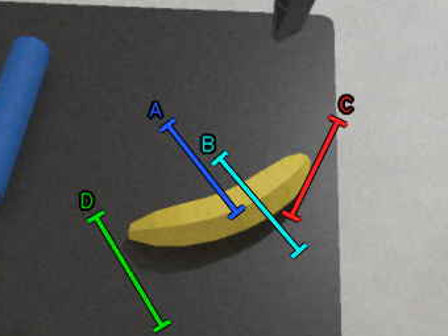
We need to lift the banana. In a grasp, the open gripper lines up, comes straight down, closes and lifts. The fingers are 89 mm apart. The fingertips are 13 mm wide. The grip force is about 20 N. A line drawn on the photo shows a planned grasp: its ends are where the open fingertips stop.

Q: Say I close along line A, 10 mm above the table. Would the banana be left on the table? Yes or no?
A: Yes
